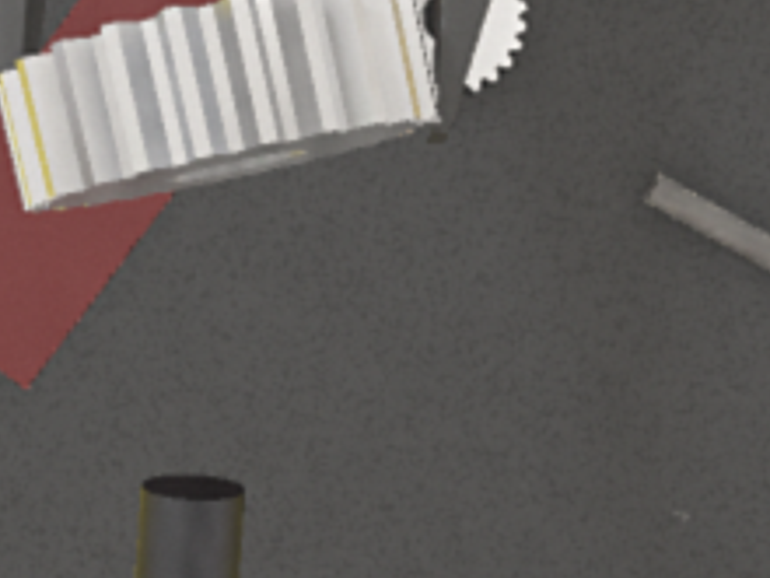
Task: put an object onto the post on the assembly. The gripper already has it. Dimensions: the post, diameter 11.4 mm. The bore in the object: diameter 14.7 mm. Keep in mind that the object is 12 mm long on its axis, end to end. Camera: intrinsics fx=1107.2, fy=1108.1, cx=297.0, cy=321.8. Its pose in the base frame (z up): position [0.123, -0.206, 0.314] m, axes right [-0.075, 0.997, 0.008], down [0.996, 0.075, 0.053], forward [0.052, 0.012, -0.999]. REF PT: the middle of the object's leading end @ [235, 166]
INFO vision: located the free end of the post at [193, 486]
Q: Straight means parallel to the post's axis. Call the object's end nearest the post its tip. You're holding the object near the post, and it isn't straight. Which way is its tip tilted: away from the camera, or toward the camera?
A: toward
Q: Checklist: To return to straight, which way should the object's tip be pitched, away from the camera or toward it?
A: The tip should be pitched 2° away from the camera.
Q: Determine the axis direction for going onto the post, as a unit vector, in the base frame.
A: [1.00, 0.00, -0.04]
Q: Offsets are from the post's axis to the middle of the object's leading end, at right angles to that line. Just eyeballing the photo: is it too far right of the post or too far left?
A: It's too far right.
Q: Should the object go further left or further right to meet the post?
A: left
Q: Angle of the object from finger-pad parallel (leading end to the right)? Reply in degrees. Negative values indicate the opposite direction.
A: 17
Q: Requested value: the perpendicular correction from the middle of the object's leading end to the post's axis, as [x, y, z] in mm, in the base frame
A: [-0.2, -2.4, -5.1]
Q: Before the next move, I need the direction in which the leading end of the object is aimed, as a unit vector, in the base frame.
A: [0.96, 0.29, -0.03]
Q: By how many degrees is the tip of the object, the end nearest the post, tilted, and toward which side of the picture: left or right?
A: 17° to the right
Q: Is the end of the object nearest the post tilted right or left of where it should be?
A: right
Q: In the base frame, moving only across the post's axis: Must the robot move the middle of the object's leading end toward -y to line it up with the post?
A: yes
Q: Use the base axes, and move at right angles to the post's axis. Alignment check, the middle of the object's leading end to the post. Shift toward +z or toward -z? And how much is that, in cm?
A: -z, 0.51 cm
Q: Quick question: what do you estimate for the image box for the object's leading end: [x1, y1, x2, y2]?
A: [50, 122, 419, 207]
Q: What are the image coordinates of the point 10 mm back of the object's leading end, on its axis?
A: [213, 68]
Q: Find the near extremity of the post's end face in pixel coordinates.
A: [192, 500]
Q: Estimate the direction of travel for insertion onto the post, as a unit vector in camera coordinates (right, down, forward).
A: [-0.08, 0.99, 0.10]
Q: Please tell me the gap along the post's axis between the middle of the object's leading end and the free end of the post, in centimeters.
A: 3.44 cm
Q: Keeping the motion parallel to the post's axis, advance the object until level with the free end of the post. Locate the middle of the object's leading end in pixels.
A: [212, 500]
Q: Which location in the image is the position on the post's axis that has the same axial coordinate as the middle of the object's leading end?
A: [215, 167]
